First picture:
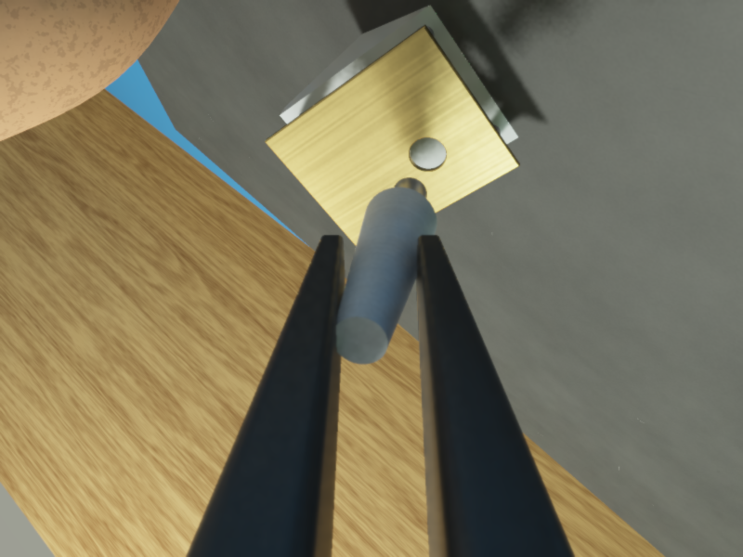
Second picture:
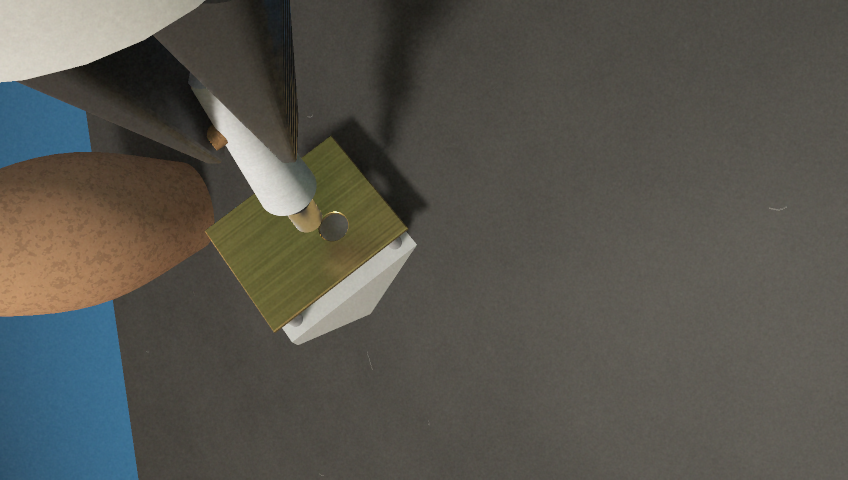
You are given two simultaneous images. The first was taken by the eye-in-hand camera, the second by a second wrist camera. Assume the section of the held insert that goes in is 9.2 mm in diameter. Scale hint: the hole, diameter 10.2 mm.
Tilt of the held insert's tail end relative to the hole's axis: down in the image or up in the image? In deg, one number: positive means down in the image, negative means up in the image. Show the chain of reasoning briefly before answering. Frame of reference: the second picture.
Tip at (308, 220)
30 mm back along its center line: (273, 168)
If it were straight, that would be at (275, 182)
The difference has a component of 15.1 px up in the image
At about 3.39 px/mm, that's 15.1 / 3.39 = 4.5 mm
Its tail end leans asin(4.5 / 30) = 9° that way, so its tip points down in the image
Answer: -9
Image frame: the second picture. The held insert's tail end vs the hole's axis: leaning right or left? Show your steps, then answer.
Tip at (308, 220)
30 mm back along its center line: (273, 168)
If it were straight, that would be at (275, 182)
The difference has a component of 3.7 px left
At about 3.53 px/mm, that's 3.7 / 3.53 = 1.0 mm
Its tail end leans asin(1.0 / 30) = 2° that way, so its tip points right
Answer: left
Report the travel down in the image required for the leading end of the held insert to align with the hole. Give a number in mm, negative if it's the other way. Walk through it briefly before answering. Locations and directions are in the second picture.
Tip at (308, 220), hole at (333, 226)
Gap along the axis ≈ 16.2 mm
Pushed straight in, it lands at (323, 236)
Its miss has a component of 9.4 px down in the image
Scale that way ≈ 2.81 px/mm
Offset = 9.4 / 2.81 = 3.3 mm
Answer: -3.3
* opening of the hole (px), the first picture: (427, 154)
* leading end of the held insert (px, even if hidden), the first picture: (409, 193)
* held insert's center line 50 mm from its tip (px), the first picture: (378, 285)
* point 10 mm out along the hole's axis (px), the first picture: (424, 171)
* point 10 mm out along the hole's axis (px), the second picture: (325, 216)
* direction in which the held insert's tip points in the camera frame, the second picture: [0.17, 0.44, 0.88]
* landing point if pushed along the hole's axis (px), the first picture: (415, 164)
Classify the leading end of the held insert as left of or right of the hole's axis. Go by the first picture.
left
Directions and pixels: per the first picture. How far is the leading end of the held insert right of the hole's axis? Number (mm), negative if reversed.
-2.9
